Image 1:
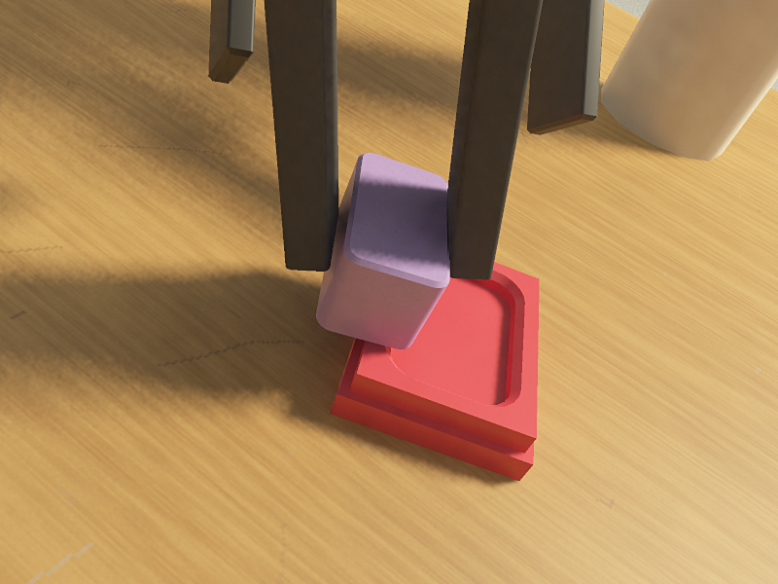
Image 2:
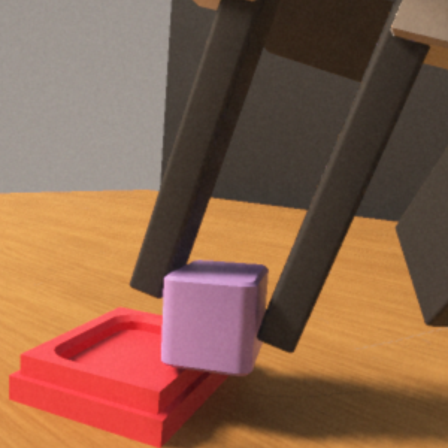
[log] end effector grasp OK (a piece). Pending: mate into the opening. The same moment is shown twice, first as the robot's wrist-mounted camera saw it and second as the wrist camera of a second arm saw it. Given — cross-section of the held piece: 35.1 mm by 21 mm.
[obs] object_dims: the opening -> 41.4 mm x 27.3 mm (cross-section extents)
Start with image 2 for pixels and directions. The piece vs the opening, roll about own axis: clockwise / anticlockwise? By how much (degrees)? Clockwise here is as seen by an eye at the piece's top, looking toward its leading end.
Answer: 9° anticlockwise

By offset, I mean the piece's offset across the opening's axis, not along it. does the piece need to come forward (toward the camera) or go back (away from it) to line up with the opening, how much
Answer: back, 7.6 mm

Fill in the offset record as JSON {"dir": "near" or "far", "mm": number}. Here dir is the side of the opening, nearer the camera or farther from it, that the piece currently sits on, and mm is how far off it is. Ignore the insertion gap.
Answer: {"dir": "near", "mm": 7.6}

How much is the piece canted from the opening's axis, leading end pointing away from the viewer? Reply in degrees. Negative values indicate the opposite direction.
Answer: -4

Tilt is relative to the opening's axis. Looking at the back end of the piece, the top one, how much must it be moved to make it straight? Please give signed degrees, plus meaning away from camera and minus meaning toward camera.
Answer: -4°
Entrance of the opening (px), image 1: (461, 319)
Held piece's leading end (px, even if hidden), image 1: (369, 282)
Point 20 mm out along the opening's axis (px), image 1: (497, 254)
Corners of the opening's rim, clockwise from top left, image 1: (418, 246), (519, 284), (512, 408), (387, 363)
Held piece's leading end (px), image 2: (215, 352)
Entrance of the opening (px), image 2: (135, 340)
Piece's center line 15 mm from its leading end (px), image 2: (219, 294)
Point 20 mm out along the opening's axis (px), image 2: (139, 269)
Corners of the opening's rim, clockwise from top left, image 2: (50, 352), (126, 313), (208, 330), (147, 377)
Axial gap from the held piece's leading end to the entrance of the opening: 1.5 mm
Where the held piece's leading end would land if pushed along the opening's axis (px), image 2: (215, 357)
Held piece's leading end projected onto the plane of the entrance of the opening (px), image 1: (367, 286)

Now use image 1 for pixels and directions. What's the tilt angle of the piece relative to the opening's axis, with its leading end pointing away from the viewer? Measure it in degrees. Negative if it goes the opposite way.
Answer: 3

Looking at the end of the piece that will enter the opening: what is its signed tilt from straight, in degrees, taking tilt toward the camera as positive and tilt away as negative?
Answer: -3°
